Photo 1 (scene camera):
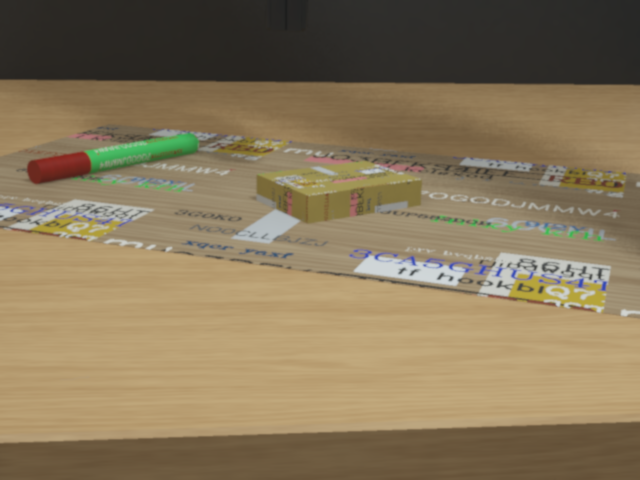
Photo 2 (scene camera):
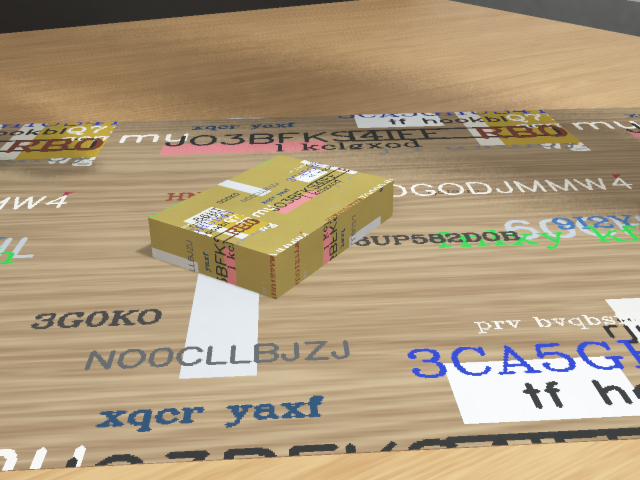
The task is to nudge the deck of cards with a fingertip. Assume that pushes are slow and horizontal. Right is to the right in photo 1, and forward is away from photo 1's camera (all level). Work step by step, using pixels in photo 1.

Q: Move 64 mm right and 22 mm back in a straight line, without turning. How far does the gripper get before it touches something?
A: Path of the gripper's tip: (286, 30) to (386, 35)
Height above the table: 101 mm to 101 mm
Nothing is in the way.
Answer: All the way
